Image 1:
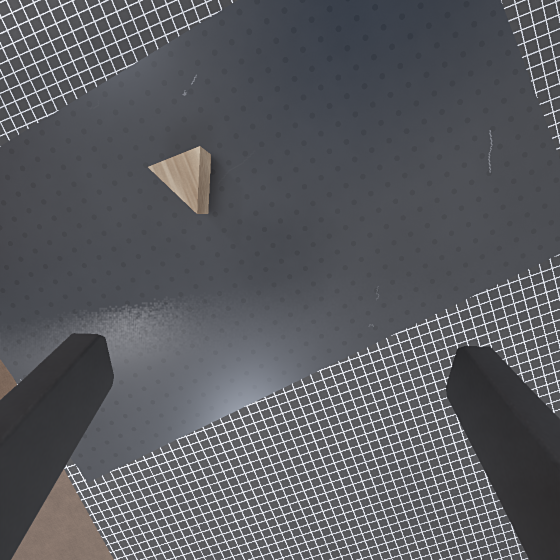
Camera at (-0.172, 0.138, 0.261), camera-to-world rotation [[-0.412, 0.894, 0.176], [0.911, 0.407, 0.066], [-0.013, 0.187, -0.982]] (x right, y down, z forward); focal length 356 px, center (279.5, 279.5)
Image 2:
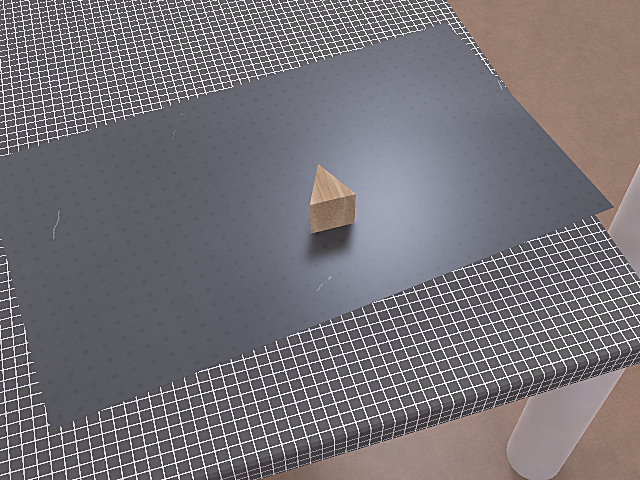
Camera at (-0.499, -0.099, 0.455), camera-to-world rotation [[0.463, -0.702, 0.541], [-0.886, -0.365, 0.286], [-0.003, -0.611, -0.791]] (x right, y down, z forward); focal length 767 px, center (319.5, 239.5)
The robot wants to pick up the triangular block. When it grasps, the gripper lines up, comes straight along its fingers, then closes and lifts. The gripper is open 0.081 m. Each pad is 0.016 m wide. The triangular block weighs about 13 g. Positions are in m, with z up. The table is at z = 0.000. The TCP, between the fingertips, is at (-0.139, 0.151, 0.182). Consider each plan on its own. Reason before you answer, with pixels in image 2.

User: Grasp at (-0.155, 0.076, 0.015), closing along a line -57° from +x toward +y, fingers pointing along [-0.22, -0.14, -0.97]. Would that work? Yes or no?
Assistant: Open fingertips: (273, 195) and (379, 188)
Their height above the table: 0.015 m
Way in: clear.
The fingers overlap it by 0.021 m from their tips.
Width at the pads: 0.018 m
Once gripped, the pads press on it about 25° from head-on.
Weight: about 13 g
Center of mass: (327, 202)
The pads can hold that.
Answer: Yes

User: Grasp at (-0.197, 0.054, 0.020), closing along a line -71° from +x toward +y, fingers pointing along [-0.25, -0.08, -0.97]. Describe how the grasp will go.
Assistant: Open fingertips: (273, 230) and (384, 243)
Their height above the table: 0.020 m
Way in: clear.
Between the pads: nothing. They close 0.005 m to the side of it.
Answer: The fingers miss it, and close on air.
